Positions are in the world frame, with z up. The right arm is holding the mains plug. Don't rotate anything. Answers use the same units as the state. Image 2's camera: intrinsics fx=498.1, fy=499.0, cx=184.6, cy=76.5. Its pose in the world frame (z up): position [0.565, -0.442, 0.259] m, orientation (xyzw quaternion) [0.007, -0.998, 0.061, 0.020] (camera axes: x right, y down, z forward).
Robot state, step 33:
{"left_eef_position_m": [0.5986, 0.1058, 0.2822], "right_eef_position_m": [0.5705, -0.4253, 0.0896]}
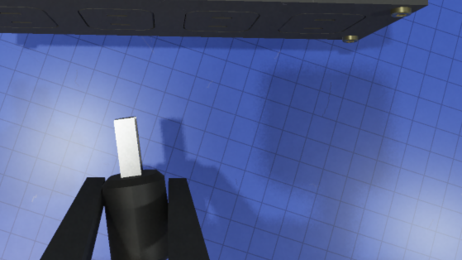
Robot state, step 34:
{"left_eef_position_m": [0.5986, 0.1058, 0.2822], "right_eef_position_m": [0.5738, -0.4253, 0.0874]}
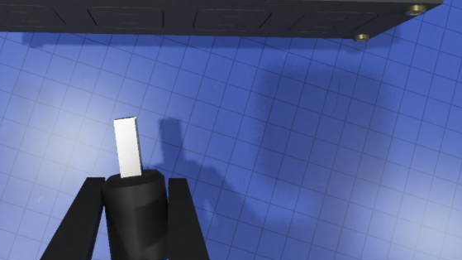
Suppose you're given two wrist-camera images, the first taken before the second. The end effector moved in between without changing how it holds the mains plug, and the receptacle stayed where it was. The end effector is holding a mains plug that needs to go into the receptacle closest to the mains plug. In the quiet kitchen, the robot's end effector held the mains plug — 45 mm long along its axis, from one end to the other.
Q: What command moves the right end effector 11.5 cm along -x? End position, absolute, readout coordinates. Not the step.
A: [0.4588, -0.4253, 0.0874]
